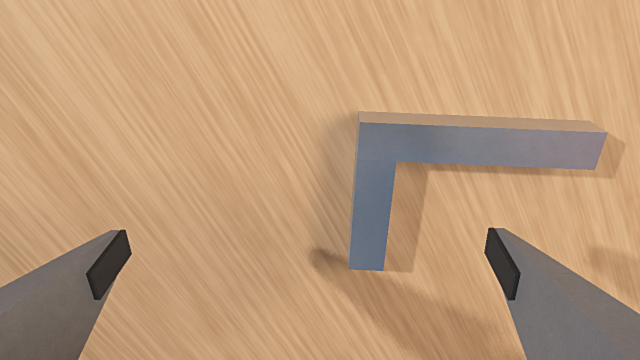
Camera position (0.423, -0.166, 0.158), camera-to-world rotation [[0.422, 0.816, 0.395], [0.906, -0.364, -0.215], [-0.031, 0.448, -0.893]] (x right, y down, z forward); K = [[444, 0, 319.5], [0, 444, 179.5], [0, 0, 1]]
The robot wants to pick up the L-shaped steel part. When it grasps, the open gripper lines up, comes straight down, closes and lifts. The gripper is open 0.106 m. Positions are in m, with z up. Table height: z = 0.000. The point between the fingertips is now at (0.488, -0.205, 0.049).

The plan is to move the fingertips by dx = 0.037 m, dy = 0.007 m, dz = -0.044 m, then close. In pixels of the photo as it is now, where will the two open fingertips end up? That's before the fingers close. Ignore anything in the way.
(239, 242) and (495, 241)

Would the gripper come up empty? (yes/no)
no
